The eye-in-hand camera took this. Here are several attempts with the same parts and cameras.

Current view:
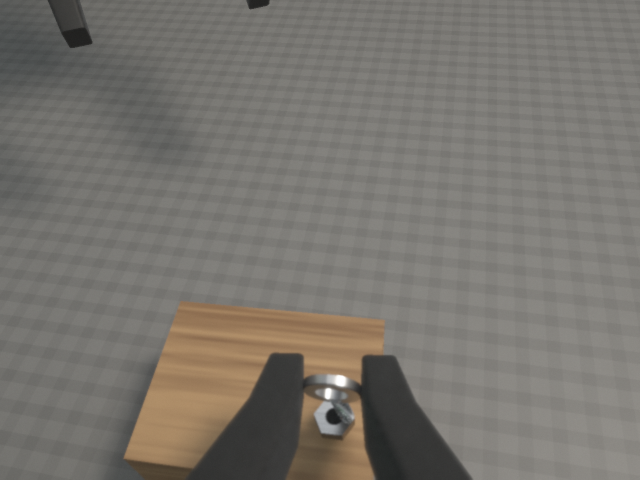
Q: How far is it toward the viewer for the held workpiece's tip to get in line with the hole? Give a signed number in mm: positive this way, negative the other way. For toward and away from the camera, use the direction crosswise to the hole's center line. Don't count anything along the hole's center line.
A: -0.6

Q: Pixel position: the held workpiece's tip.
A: [347, 416]

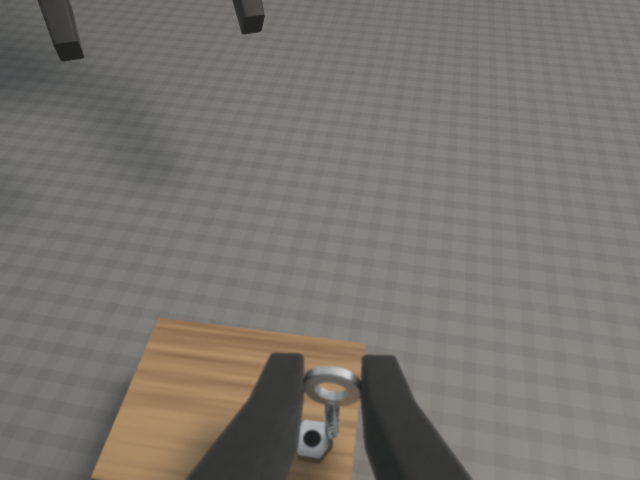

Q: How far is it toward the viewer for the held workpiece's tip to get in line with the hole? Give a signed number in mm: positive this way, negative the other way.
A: 0.9

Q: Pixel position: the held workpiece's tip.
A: [331, 432]

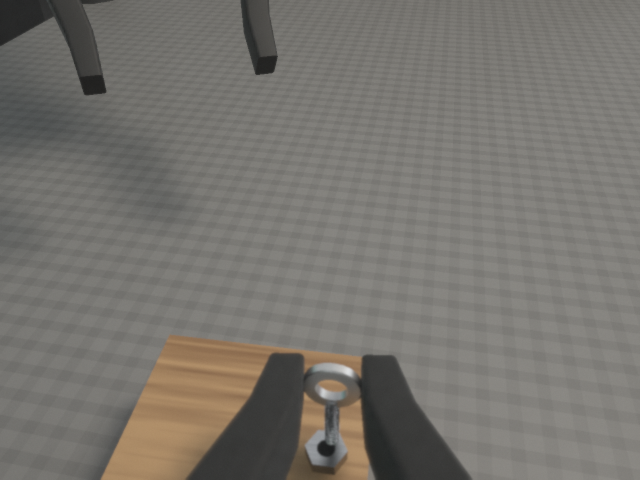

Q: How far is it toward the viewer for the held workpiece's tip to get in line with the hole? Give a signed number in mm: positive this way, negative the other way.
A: 2.6

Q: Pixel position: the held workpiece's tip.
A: [331, 438]

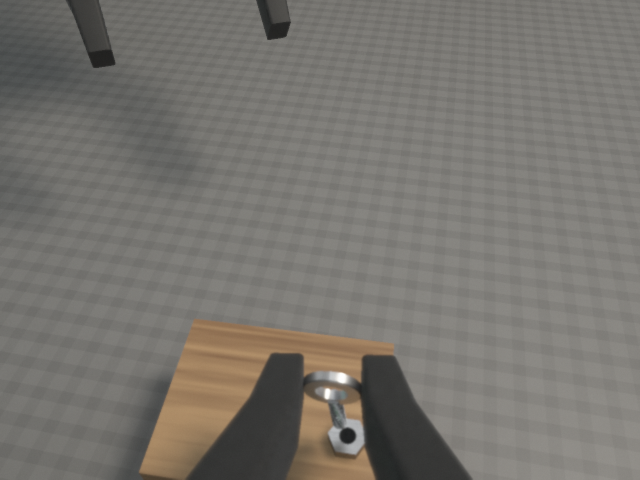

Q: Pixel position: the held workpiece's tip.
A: [339, 422]
